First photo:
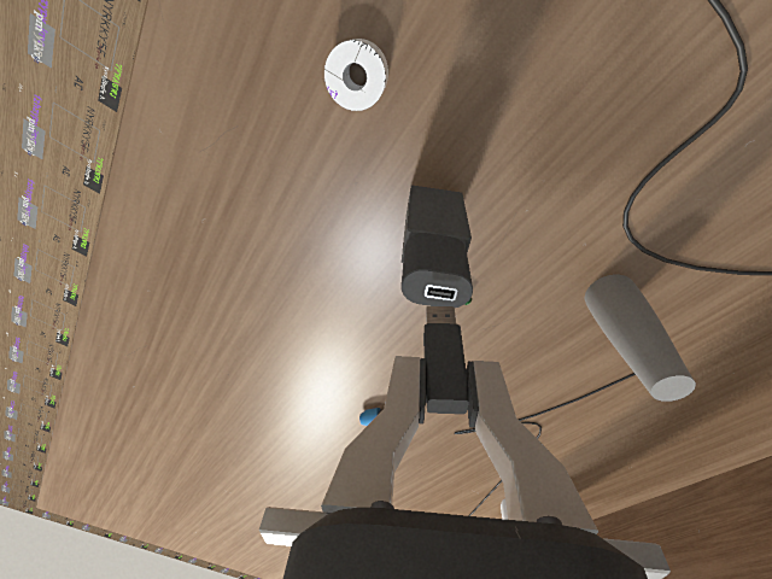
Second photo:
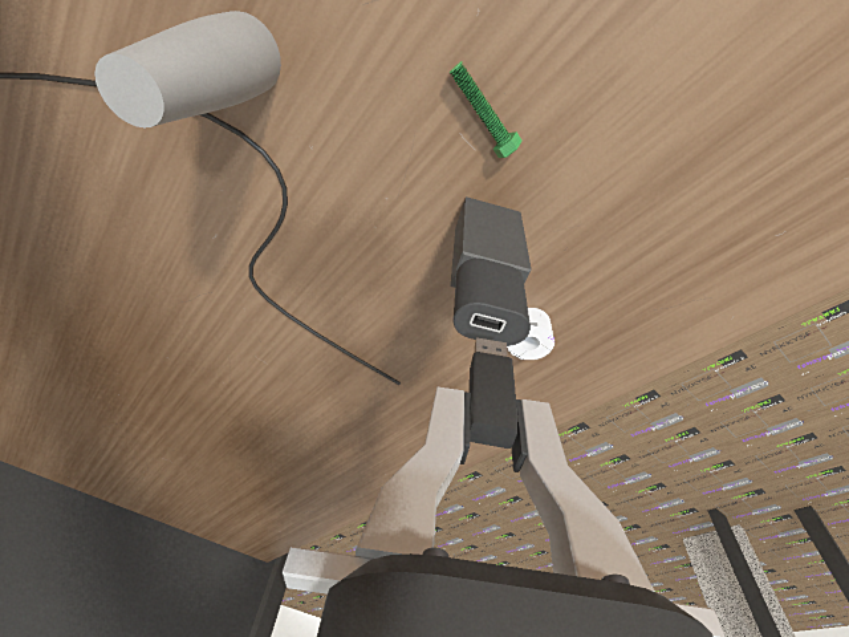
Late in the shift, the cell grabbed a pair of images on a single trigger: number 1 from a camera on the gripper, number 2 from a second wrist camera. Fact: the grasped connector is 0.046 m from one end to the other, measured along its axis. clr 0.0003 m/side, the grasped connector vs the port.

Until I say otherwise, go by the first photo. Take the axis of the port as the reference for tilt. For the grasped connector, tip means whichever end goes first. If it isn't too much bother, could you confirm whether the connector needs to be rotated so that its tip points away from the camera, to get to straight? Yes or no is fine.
Yes
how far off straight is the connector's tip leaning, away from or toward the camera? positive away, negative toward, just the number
-7°
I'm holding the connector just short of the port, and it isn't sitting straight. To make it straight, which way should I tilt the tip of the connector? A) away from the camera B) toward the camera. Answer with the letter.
A
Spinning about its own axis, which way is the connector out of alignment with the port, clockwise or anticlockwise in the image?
It's out anticlockwise.
